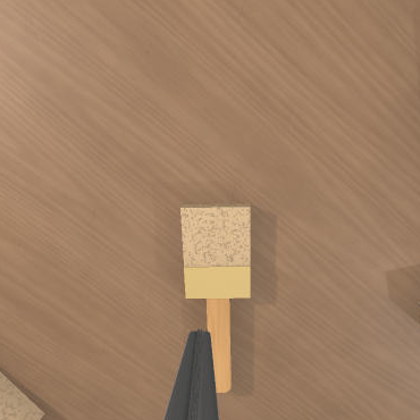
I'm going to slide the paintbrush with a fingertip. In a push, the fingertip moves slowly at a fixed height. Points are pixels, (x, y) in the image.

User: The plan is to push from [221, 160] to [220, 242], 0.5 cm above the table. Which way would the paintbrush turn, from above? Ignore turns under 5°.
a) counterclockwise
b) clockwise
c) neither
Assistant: c

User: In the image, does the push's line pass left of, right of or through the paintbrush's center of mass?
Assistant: Through it

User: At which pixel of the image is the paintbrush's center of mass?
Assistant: [217, 287]

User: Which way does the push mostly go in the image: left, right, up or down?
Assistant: down
